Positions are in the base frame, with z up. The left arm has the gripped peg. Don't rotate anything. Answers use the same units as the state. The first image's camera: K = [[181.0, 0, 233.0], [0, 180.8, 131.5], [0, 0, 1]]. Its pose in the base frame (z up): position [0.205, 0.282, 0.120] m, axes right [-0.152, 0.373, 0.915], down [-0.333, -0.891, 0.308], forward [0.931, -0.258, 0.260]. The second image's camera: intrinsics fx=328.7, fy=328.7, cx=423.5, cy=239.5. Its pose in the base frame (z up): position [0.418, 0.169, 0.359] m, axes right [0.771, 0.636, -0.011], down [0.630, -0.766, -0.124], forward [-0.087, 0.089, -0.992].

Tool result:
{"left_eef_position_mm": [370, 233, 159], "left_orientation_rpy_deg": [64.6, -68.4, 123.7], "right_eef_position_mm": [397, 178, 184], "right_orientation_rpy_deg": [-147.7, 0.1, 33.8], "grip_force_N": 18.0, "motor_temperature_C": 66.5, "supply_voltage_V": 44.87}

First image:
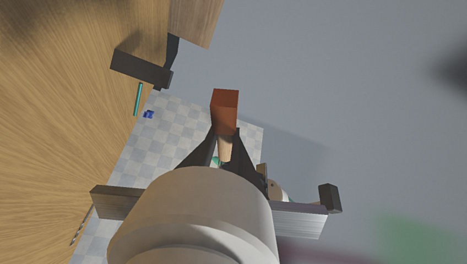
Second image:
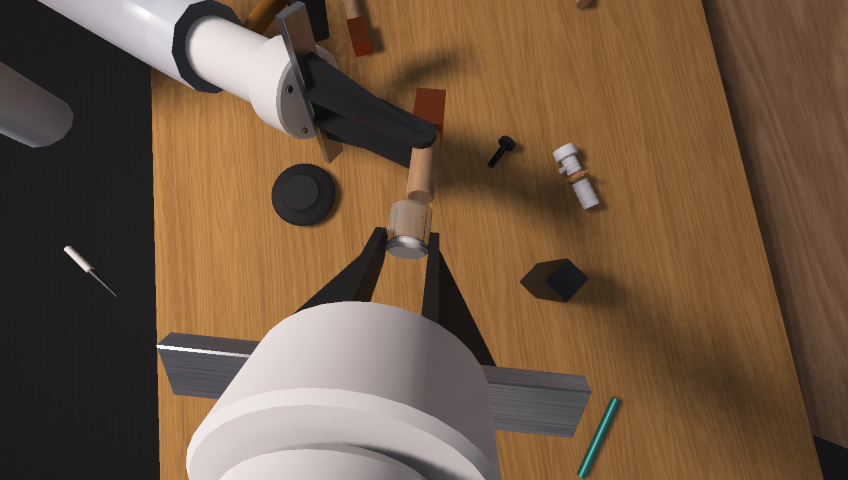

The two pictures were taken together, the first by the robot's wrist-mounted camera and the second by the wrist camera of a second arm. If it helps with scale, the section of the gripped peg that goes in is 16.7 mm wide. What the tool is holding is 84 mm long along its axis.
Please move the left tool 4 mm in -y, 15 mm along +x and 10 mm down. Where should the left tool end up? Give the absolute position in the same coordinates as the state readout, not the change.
[385, 229, 149]
